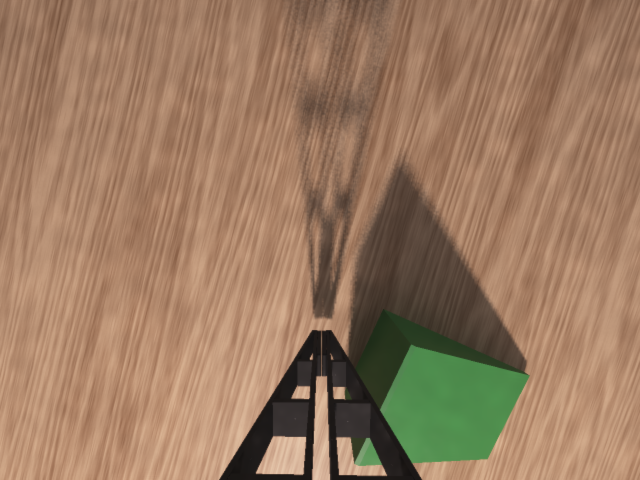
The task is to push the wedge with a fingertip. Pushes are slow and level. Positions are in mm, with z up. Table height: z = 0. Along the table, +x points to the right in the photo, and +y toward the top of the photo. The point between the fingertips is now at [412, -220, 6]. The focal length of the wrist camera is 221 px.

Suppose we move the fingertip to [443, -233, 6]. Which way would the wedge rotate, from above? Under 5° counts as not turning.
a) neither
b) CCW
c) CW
a

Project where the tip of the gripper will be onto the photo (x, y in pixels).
[382, 365]

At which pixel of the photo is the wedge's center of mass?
[424, 390]

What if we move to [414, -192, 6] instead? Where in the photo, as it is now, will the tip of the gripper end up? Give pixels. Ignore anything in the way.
[324, 285]

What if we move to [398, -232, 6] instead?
[293, 362]

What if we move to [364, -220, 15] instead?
[220, 347]
